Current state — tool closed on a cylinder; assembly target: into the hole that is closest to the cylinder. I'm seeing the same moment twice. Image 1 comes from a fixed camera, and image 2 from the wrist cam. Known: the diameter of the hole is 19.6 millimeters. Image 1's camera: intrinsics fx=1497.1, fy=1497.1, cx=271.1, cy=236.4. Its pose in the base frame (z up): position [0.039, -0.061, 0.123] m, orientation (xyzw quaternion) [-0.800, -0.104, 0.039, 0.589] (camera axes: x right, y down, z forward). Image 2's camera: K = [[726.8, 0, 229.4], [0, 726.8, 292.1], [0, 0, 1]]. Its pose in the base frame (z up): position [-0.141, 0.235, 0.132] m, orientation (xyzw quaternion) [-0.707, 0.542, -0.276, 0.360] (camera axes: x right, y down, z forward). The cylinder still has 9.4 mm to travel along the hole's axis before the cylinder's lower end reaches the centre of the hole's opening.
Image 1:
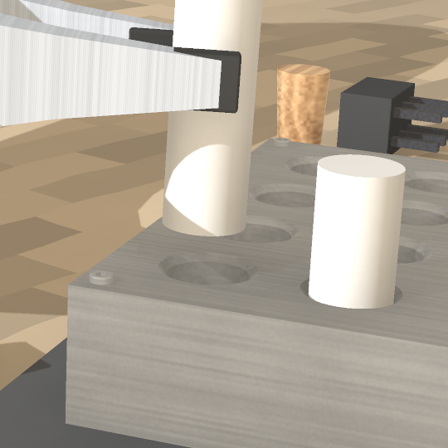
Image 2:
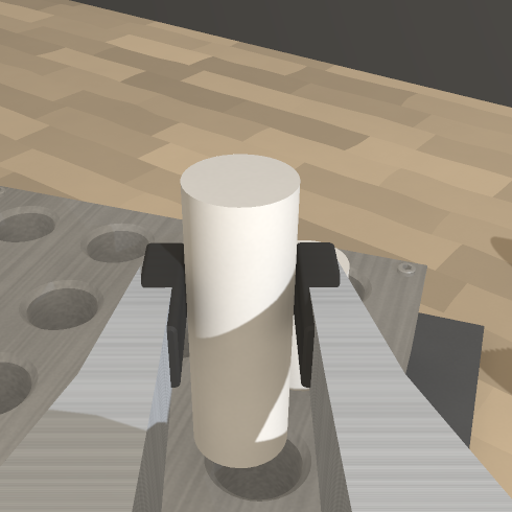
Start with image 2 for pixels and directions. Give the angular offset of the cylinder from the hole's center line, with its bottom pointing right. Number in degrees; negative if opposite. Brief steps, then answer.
Bottom at (240, 432)
50 mm back along its center line: (240, 218)
If it were straight, that would be at (243, 221)
The difference has a component of 3.0 px left
At about 6.04 px/mm, that's 3.0 / 6.04 = 0.5 mm
Its tail end leans asin(0.5 / 50) = 1° that way, so its bottom points right
So: 1
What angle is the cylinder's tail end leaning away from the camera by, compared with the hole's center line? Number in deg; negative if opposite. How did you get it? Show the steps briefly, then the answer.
Bottom at (240, 432)
50 mm back along its center line: (240, 218)
If it were straight, that would be at (243, 221)
The difference has a component of 2.8 px away from the camera
At about 3.07 px/mm, that's 2.8 / 3.07 = 0.9 mm
Its tail end leans asin(0.9 / 50) = 1° that way, so its bottom points toward the camera
So: 1
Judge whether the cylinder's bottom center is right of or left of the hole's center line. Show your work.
Bottom at (240, 432), hole at (257, 457)
Gap along the axis ≈ 9.4 mm
Pushed straight in, it lands at (240, 462)
Its miss has a component of 17.6 px left
Scale that way ≈ 4.67 px/mm
Offset = 17.6 / 4.67 = 3.8 mm
So: left
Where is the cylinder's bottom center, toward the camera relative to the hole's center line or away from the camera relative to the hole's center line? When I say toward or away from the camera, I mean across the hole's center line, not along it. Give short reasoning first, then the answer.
Image 2: bottom at (240, 432), hole at (257, 457)
Image 1: bottom at (203, 223), hole at (208, 268)
Let g be the gap along the axis, d the offset away from image 2's camera, and s the offset to the right in image 2
s ≈ -3.8 mm
In image 2 it looks 4.9 mm out along the axis: 0.66 g + 0.75 d + 0.01 s = 4.9
In image 1 it looks 10.2 mm out along the axis: 0.95 g - 0.32 s = 10.2
Solving: g = 9.5 mm, d = -1.7 mm
So: toward
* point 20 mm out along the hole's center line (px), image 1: (212, 184)
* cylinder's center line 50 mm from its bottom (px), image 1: (218, 7)
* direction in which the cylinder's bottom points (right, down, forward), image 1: [-0.08, 0.95, 0.29]
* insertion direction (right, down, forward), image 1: [-0.06, 0.95, 0.30]
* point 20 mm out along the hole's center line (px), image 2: (260, 389)
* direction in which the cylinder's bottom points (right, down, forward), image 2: [0.01, 0.82, 0.57]
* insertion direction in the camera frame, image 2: [0.00, 0.81, 0.59]
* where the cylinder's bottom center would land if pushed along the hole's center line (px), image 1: (201, 262)
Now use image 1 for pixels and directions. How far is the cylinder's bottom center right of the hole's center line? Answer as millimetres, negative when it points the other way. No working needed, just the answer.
-1.6
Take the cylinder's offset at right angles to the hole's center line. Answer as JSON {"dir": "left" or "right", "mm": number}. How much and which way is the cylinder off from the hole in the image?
{"dir": "left", "mm": 1.6}
